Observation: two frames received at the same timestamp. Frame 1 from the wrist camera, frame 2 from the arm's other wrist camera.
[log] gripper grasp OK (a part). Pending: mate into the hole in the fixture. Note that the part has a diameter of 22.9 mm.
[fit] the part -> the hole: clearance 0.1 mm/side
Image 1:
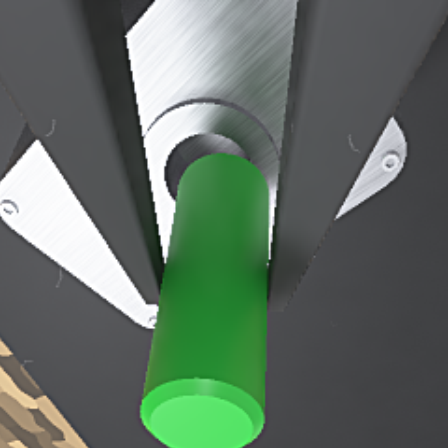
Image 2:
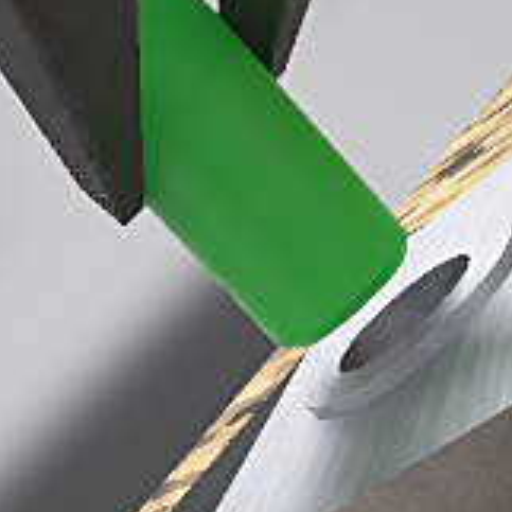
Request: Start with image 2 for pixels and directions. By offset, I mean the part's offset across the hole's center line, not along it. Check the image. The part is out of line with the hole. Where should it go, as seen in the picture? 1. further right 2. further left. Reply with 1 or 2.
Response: 1
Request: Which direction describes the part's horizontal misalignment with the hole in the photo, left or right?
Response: Left
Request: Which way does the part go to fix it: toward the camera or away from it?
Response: Away from the camera, 1.8 mm.
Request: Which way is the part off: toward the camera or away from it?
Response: Toward the camera, 1.8 mm.
